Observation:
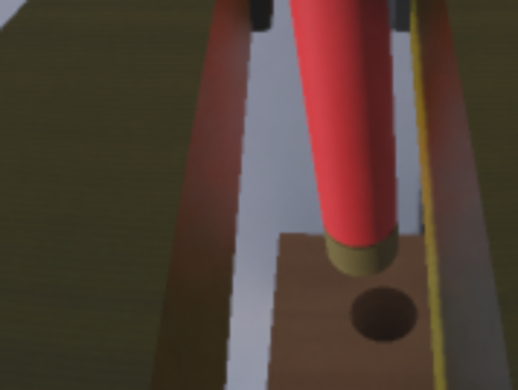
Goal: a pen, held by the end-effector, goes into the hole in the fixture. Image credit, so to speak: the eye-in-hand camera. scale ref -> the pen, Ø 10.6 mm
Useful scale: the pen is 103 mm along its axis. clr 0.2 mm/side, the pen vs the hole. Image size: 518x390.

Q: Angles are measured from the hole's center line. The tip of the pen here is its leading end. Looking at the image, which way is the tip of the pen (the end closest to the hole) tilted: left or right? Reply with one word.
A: right
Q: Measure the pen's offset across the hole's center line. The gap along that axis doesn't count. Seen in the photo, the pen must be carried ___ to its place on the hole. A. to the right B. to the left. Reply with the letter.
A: A
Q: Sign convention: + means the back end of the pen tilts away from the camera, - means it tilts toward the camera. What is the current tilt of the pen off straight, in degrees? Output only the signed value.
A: -7
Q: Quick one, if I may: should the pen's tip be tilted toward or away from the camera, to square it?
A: Toward
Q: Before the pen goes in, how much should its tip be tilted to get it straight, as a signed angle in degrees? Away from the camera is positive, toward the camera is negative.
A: -7°
